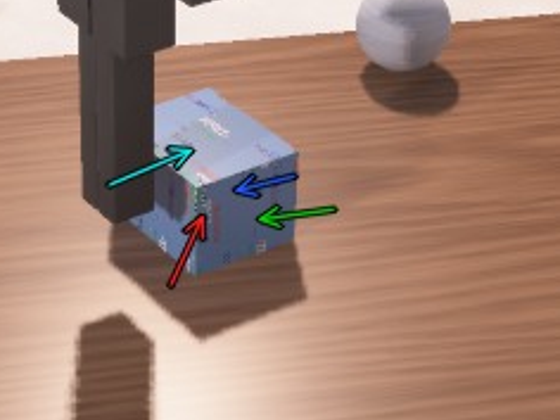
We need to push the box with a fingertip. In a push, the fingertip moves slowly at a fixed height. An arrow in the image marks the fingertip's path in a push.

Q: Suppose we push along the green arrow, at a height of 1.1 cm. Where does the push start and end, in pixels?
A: From (333, 209) to (260, 219)

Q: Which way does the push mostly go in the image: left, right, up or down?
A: left

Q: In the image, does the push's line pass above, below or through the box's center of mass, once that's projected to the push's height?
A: Below it

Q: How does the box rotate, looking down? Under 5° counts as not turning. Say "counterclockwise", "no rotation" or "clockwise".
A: clockwise
